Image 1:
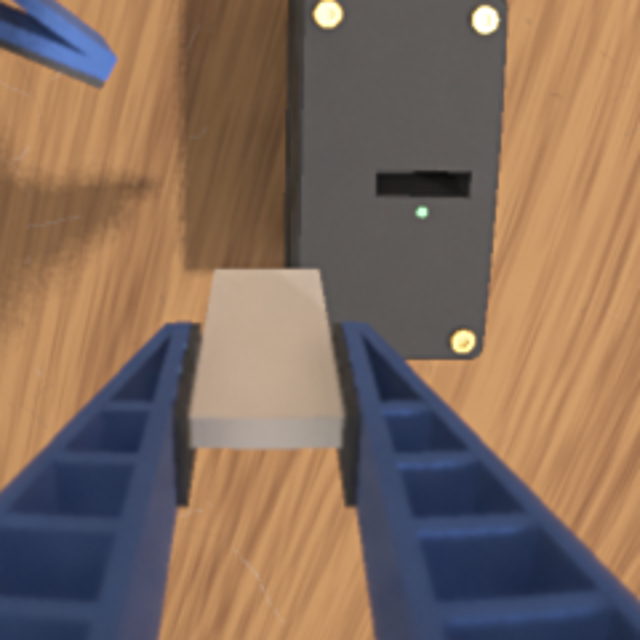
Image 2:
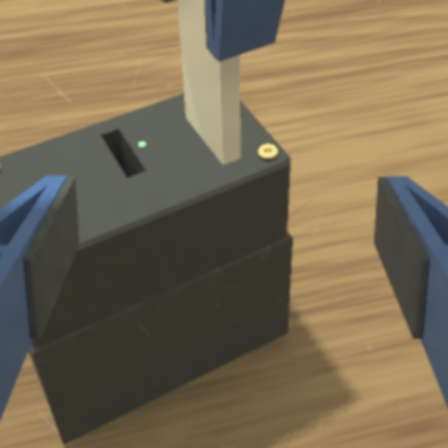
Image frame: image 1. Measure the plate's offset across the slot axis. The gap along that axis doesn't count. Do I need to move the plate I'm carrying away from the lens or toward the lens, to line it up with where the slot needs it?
I need to move it toward the lens.

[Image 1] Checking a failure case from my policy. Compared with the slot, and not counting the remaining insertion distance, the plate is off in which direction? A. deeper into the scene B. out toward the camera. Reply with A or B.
A

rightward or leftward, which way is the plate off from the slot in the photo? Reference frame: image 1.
leftward

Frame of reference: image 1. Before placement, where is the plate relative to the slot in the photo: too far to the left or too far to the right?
It's too far to the left.
